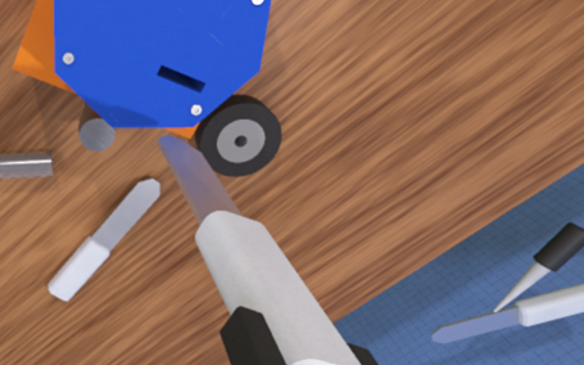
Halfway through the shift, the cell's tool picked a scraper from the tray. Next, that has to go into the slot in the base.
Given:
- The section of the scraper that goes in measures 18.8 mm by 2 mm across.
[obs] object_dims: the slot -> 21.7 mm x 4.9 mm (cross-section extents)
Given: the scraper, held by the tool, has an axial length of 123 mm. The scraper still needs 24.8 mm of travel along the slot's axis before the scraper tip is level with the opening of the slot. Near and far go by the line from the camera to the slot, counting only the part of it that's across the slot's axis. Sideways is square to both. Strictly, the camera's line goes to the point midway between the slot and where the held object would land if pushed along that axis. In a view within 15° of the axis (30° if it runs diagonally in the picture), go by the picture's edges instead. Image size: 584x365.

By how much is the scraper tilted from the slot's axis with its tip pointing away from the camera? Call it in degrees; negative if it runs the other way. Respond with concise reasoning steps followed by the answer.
If it were straight, the scraper would be seen about 25° from end-on
It's seen about 29° from end-on
Its tail end leans 29 - 25 = 4° away from the camera, so its tip points toward the camera
So: -4

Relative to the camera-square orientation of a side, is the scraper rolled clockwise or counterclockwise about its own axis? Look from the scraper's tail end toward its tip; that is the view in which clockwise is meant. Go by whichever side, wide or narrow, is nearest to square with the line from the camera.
Counterclockwise

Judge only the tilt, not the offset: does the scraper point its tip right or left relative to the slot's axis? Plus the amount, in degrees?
Left, 2°

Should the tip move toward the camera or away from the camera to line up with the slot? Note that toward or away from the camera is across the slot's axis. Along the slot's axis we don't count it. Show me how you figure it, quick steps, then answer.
Tip at (174, 138), slot at (181, 79)
Gap along the axis ≈ 24.8 mm
Pushed straight in, it lands at (164, 117)
Its miss has a component of 24.9 px away from the camera
Scale that way ≈ 2.11 px/mm
Offset = 24.9 / 2.11 = 11.8 mm
So: Toward

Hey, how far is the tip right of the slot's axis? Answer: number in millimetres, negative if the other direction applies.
-14.0

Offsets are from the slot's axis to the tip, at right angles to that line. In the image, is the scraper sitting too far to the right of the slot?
No
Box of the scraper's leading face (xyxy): [166, 135, 181, 142]
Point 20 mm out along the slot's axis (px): (190, 93)
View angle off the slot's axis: 20°
